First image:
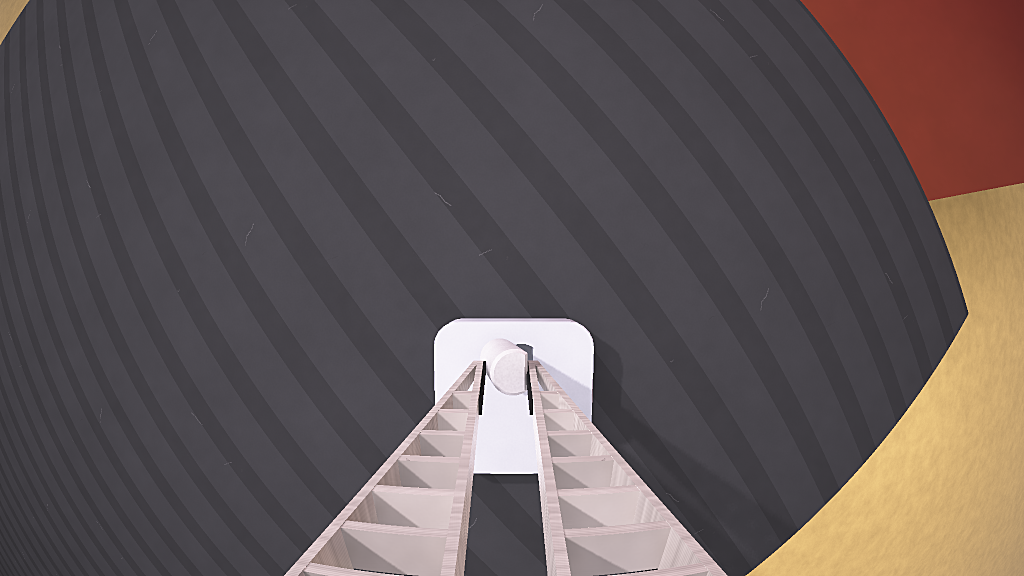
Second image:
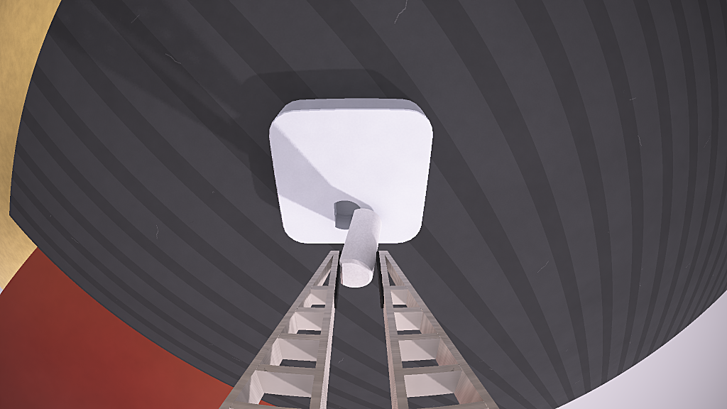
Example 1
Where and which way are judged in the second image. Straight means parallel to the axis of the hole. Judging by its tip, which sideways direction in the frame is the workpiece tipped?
Right
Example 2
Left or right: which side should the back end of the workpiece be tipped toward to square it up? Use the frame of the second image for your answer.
Right
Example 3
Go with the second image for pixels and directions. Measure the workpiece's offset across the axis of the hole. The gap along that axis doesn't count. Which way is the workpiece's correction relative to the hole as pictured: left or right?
Left
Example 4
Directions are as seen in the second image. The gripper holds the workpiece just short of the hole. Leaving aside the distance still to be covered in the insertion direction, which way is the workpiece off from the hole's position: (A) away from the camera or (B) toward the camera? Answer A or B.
A
